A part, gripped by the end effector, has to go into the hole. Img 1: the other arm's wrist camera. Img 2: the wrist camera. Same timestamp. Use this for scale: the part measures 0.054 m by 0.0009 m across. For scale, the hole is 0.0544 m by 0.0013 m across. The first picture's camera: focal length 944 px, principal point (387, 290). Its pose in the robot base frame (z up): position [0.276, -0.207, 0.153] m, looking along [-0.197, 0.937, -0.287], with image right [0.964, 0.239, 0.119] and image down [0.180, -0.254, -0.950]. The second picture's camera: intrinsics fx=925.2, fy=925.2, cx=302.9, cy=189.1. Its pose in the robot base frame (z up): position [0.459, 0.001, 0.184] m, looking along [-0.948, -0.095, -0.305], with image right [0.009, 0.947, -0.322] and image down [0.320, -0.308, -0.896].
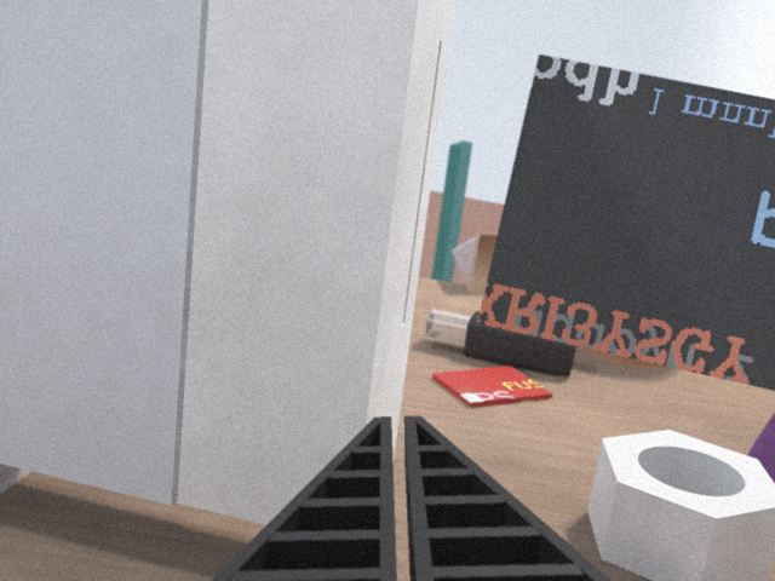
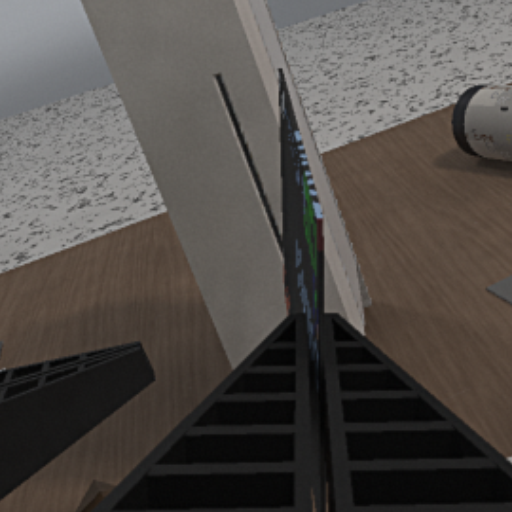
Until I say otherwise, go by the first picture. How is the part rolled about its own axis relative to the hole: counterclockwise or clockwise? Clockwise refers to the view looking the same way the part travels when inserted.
Clockwise
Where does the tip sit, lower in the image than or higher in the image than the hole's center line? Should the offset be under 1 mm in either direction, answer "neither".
Higher
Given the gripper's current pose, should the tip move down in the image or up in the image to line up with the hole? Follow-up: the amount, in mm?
Down, 2.9 mm
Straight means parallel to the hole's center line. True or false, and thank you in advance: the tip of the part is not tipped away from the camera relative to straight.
True
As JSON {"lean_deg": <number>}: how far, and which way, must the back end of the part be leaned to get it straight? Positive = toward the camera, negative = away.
{"lean_deg": 4}
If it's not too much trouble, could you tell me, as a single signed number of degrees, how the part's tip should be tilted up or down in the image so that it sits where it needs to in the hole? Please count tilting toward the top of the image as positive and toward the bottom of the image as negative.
-3°
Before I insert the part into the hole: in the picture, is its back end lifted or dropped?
Dropped
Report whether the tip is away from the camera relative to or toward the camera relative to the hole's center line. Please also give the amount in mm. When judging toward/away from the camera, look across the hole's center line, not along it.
Away, 7.3 mm
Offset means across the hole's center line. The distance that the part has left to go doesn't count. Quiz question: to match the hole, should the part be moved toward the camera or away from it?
Toward it
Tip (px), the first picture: (507, 188)
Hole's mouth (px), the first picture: (421, 189)
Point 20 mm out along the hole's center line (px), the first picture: (524, 206)
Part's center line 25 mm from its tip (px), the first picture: (635, 215)
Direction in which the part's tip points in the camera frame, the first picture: [-0.97, -0.22, 0.12]
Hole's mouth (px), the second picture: (256, 179)
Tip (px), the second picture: (283, 184)
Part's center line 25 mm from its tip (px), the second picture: (291, 227)
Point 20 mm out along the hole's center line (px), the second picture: (252, 207)
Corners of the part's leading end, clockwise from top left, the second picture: (278, 74), (282, 74), (287, 285), (283, 285)
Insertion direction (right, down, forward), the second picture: [-0.01, -0.32, 0.95]
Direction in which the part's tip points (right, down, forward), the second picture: [-0.08, -0.35, 0.93]
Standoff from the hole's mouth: 15.6 mm
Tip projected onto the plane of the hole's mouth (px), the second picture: (284, 164)
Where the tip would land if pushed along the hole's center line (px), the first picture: (430, 176)
